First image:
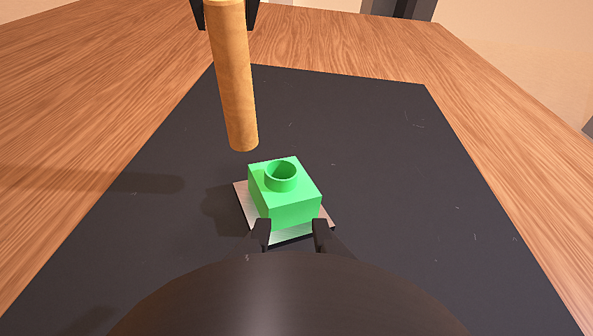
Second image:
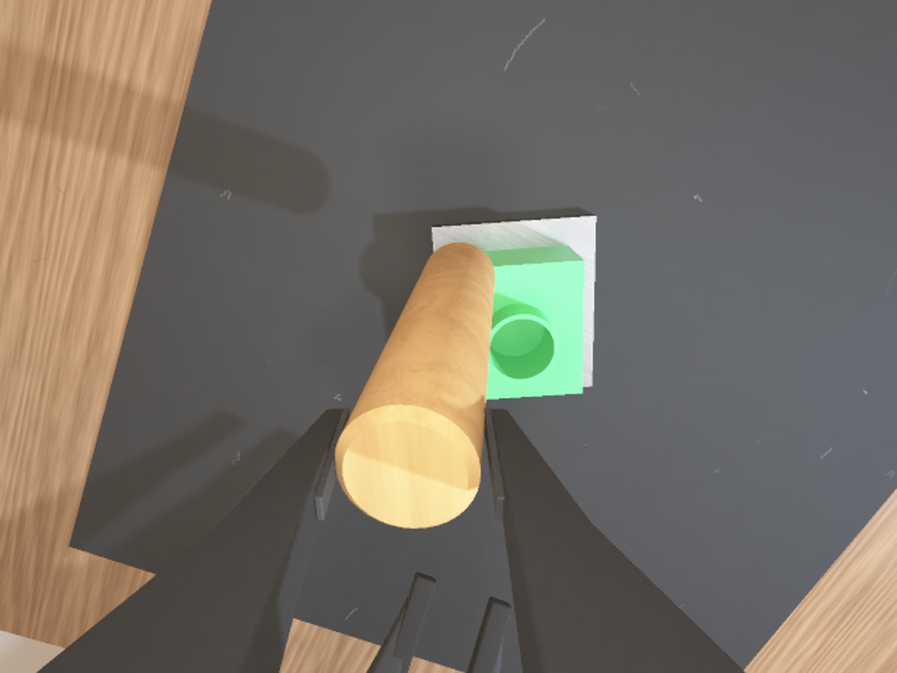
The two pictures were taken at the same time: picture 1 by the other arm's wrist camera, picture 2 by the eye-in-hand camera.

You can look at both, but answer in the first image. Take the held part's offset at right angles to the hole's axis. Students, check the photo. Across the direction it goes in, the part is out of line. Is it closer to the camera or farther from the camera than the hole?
Farther

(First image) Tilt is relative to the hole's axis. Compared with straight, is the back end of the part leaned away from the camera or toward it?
Toward the camera

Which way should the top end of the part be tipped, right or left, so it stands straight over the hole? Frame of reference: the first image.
It should be tipped right.

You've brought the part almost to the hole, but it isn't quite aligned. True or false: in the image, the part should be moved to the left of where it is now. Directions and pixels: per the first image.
False

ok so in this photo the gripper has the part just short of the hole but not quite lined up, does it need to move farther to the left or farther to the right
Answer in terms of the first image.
farther to the right
